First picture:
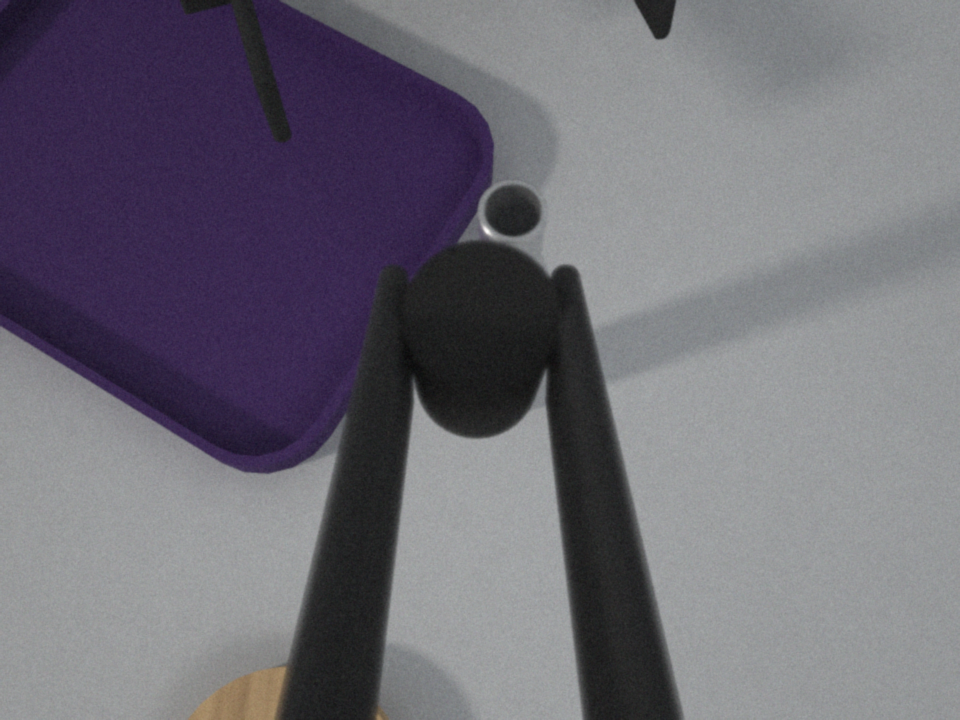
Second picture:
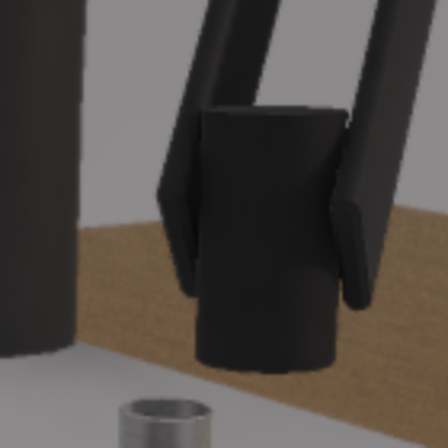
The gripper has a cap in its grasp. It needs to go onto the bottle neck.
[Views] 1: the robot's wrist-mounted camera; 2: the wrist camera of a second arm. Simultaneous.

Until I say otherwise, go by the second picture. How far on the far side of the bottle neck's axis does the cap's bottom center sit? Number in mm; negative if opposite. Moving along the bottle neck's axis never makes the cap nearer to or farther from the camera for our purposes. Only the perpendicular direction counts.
23.1

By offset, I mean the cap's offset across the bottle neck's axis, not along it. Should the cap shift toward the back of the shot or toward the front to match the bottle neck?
Toward the front

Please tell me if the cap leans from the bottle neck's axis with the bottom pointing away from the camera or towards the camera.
towards

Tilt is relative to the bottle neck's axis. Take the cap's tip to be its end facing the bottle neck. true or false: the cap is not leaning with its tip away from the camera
true

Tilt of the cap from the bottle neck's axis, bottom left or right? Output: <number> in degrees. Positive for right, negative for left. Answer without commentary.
1

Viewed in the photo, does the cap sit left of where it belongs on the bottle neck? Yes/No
No

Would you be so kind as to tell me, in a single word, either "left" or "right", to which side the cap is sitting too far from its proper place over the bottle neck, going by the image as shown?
right
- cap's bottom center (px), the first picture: [476, 378]
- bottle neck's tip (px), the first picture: [513, 210]
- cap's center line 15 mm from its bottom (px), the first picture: [479, 348]
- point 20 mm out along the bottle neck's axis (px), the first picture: [518, 137]
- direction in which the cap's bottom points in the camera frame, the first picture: [-0.02, 0.25, 0.97]
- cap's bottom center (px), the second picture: [264, 361]
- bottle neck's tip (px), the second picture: [165, 408]
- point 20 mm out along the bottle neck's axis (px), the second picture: [172, 219]
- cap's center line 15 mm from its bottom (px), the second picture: [269, 231]
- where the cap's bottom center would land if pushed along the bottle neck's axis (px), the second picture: [264, 364]
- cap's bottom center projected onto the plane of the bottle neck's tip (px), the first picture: [476, 379]
